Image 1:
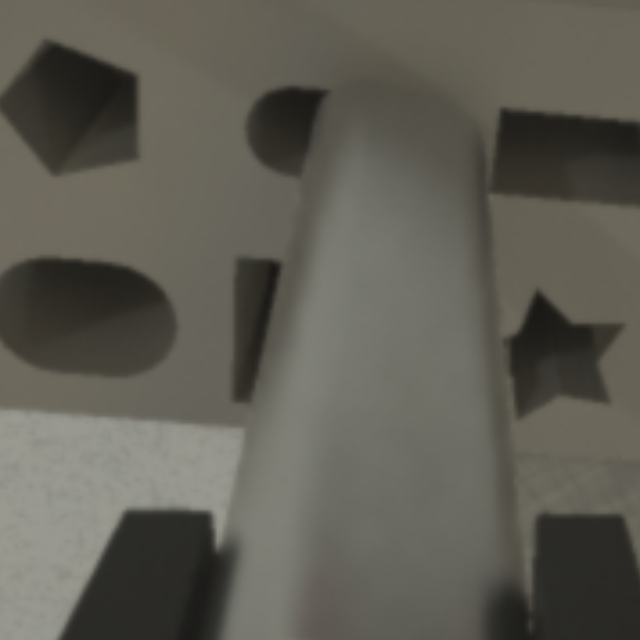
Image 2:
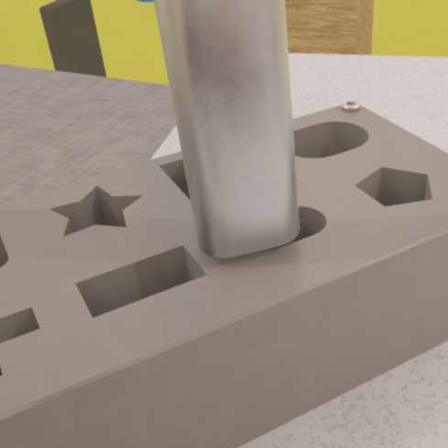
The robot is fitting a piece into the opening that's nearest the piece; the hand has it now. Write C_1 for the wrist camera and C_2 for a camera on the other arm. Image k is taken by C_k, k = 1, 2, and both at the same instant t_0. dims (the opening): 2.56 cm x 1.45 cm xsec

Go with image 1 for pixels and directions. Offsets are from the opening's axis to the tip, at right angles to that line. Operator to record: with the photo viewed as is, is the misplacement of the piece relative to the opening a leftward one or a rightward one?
Rightward
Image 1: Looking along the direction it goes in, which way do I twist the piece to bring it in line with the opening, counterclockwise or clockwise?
Twist it 13° counterclockwise.
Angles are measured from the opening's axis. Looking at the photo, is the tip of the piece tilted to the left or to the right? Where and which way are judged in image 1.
To the left.
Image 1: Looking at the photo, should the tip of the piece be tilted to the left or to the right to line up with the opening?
To the right.
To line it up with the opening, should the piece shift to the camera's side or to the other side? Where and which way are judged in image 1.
the other side
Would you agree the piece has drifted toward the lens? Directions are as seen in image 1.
Yes
